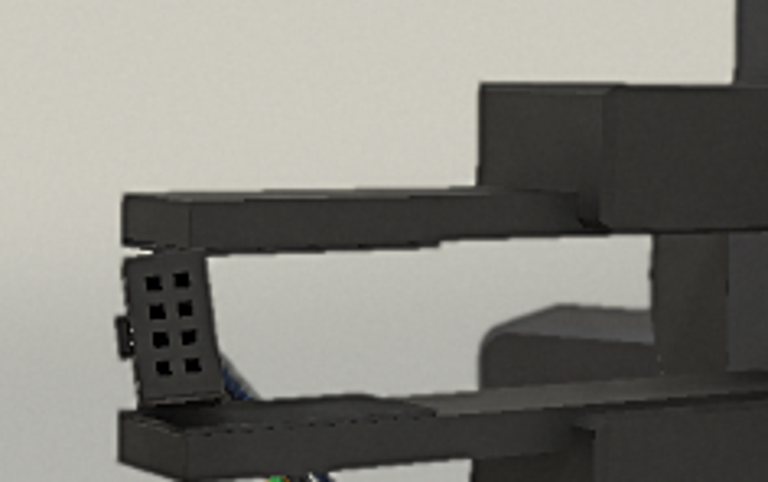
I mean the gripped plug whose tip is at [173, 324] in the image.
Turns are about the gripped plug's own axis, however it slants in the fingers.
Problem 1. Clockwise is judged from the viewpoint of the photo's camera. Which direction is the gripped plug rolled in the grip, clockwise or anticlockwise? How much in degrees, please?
8.3 deg anticlockwise
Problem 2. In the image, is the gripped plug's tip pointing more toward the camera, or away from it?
Toward
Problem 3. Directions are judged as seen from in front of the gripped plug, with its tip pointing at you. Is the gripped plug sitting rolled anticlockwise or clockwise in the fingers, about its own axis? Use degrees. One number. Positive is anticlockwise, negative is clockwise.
8.3
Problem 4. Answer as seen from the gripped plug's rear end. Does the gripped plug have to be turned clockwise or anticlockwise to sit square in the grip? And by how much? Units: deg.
8.3 deg anticlockwise
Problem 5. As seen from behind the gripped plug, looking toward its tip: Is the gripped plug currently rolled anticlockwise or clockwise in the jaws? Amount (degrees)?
8.3 deg clockwise
